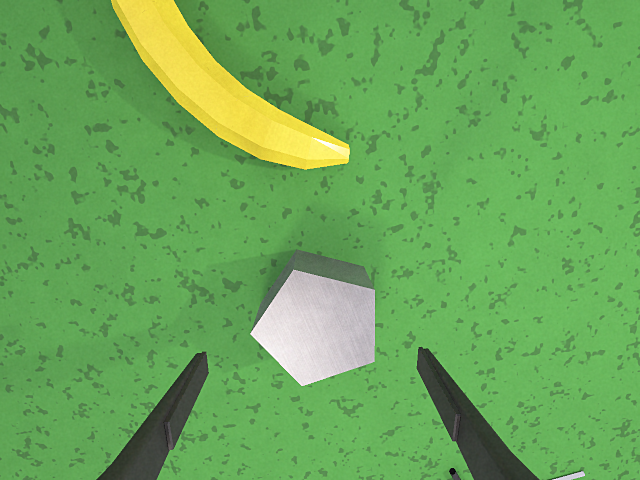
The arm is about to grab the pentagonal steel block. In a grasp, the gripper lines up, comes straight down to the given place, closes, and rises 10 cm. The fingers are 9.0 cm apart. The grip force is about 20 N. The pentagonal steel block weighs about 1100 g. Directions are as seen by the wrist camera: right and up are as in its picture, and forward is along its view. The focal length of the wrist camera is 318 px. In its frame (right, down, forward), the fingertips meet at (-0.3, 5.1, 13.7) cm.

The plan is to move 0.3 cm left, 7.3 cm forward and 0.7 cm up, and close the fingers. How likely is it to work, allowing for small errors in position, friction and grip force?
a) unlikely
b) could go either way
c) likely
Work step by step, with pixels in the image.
Open fingertips: (241, 307) and (378, 305)
Their height above the table: 0.9 cm
Way in: clear.
The fingers overlap it by 2.9 cm from their tips.
Width at the pads: 7.1 cm
Once gripped, the pads press on it head-on.
Weight: about 1100 g
Center of mass: (318, 313), 0.4 cm horizontally from the middle of where it's gripped
The pads can hold that.
Answer: c

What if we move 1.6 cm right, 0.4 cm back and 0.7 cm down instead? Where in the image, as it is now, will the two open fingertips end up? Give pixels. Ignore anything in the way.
(243, 382) and (459, 376)

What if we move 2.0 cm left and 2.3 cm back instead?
(129, 386) and (381, 380)

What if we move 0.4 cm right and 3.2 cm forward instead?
(236, 338) and (405, 335)

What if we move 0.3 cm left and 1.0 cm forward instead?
(208, 353) and (403, 349)
